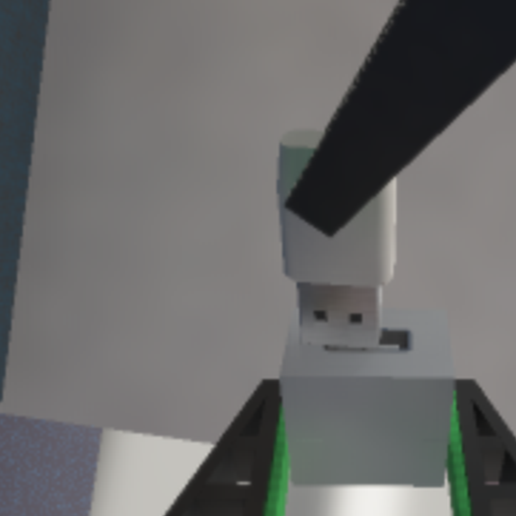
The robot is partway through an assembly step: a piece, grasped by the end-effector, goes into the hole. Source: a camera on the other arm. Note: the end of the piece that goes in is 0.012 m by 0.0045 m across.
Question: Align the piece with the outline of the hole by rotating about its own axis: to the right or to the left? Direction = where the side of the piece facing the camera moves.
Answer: Right

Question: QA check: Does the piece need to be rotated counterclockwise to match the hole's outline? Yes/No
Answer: Yes

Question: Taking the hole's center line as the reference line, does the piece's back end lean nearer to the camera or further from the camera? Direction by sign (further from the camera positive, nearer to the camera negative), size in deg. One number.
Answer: -1
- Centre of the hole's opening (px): [368, 340]
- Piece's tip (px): [341, 339]
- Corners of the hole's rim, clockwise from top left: [330, 330], [407, 331], [408, 349], [327, 349]
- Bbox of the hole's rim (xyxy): [327, 330, 408, 349]
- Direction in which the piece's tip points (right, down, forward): [-0.01, 0.79, 0.61]
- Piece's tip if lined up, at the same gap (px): [368, 338]
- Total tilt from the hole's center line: 1 degree
